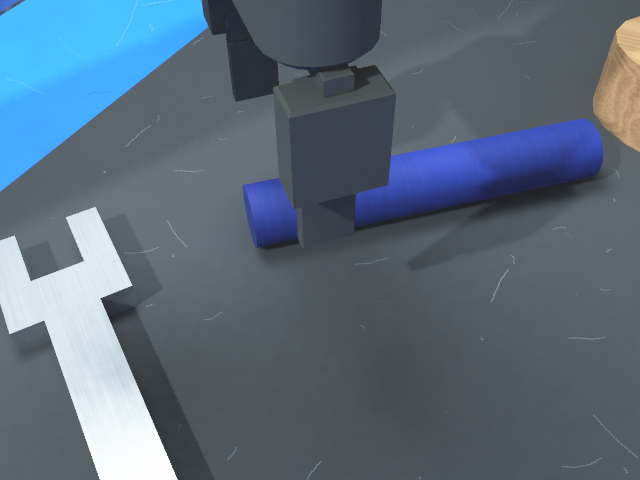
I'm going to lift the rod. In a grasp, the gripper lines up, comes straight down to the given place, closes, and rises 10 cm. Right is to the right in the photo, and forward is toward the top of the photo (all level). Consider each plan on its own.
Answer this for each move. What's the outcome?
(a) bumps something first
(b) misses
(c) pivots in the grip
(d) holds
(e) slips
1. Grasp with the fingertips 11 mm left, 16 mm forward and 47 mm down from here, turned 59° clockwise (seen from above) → e
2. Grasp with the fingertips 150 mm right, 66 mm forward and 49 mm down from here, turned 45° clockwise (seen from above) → a
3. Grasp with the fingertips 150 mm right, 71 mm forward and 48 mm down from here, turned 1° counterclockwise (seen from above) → b
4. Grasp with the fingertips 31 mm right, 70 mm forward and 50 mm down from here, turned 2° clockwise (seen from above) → a
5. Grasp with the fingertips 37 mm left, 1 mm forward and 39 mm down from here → b
